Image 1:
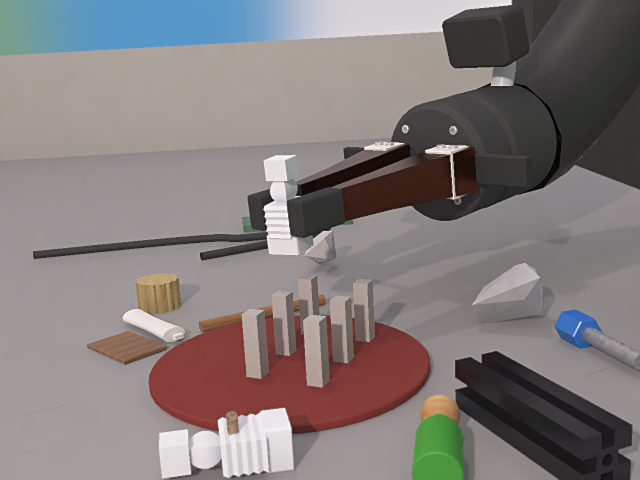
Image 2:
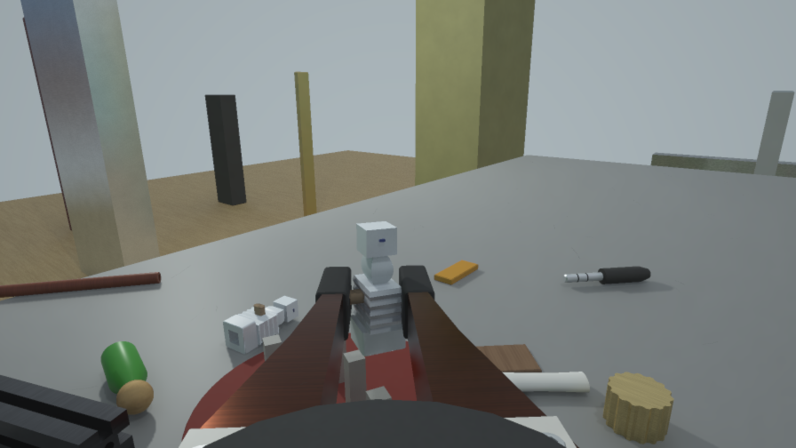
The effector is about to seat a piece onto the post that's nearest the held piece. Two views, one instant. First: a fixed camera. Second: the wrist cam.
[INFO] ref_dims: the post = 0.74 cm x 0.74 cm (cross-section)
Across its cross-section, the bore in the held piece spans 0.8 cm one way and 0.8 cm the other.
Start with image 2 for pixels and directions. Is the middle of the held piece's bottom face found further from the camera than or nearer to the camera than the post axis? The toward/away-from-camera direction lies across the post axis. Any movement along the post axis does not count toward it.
further

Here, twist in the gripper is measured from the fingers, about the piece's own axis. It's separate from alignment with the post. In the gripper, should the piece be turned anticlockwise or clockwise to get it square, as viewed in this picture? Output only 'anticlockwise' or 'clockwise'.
clockwise

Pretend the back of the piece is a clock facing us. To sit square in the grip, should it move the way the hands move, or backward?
It should move the way the hands move, 19°.

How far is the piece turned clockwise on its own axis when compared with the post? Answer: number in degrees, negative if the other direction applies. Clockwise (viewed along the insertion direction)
+2

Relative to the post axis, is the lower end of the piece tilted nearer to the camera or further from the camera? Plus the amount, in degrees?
nearer, 4 degrees

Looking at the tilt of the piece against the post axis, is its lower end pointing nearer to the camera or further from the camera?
nearer
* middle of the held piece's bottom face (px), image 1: (291, 249)
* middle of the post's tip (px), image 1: (307, 277)
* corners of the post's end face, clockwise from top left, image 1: (297, 278), (304, 274), (317, 275), (311, 279)
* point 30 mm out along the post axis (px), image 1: (303, 218)
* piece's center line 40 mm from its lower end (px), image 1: (281, 169)
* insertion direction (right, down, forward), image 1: [0.05, 0.97, 0.23]
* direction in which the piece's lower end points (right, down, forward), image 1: [0.11, 0.96, 0.27]
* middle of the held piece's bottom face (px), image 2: (377, 342)
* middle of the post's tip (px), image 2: (378, 394)
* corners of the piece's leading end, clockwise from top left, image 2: (350, 337), (390, 329), (406, 348), (363, 357)
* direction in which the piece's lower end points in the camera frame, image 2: [0.00, 0.98, 0.22]
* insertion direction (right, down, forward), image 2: [0.01, 0.96, 0.29]
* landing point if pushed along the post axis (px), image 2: (378, 378)
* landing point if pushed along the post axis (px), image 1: (293, 281)
